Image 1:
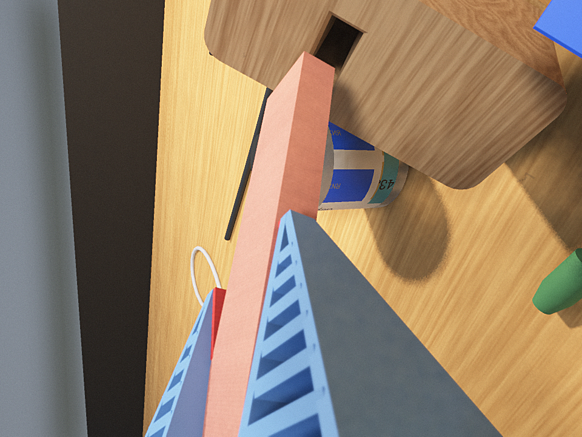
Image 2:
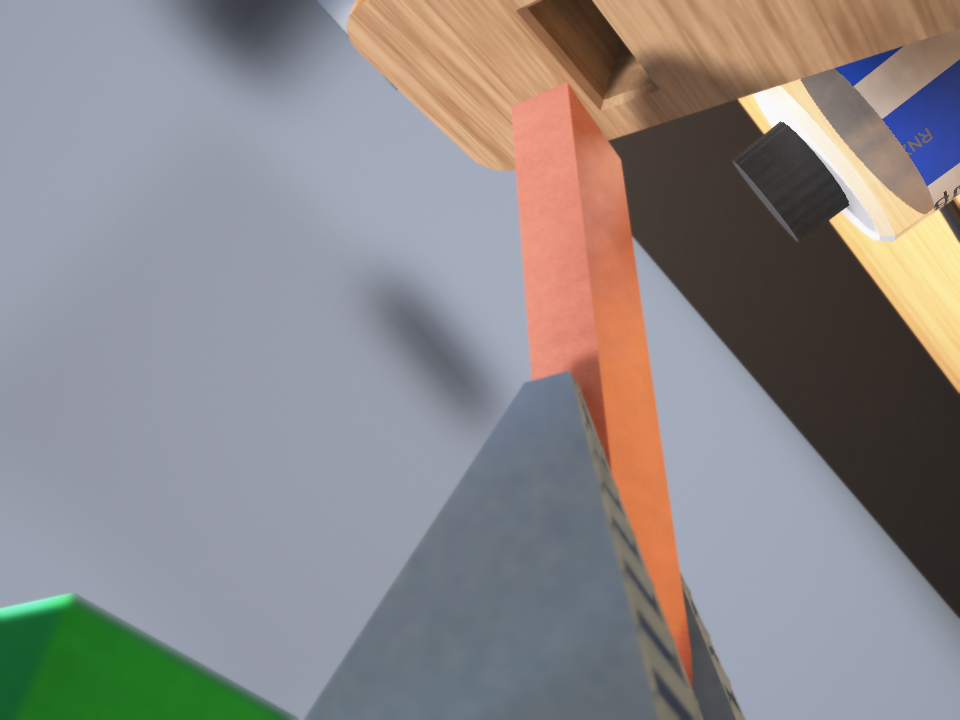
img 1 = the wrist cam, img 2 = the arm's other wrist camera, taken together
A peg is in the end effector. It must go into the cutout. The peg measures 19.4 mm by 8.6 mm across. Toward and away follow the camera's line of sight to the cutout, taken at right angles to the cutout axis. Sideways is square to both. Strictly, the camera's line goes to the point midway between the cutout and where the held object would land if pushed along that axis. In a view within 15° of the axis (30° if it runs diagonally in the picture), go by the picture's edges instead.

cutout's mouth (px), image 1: (329, 59)
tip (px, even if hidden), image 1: (299, 81)
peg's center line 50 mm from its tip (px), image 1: (268, 264)
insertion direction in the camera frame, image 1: [0.30, -0.71, 0.64]
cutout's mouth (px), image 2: (590, 51)
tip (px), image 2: (568, 128)
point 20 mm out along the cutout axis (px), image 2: (559, 161)
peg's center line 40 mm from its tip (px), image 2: (596, 379)
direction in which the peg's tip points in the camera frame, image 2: [-0.05, -0.91, 0.41]
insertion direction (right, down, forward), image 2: [0.26, -0.89, 0.38]
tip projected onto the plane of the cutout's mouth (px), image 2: (582, 78)
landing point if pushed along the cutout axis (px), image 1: (310, 63)
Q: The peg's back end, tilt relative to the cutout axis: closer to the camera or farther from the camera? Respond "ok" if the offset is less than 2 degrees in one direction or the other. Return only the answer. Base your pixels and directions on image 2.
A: closer
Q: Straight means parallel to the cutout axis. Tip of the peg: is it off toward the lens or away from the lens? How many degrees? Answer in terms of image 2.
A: Away from the lens, 3°
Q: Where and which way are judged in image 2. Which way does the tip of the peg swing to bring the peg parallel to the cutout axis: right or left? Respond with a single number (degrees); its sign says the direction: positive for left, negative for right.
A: -17
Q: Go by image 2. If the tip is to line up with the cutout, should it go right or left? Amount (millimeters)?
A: right, 0.1 mm
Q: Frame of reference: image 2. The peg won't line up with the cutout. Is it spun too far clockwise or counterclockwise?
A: It's spun 11° too far clockwise.
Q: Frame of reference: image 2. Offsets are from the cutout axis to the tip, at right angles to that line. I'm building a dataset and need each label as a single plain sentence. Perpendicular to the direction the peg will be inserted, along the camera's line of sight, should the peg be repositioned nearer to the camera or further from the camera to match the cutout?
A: It should be repositioned nearer to the camera.
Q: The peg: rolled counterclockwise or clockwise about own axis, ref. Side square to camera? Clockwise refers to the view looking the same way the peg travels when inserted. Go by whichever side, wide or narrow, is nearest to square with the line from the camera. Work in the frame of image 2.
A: counterclockwise
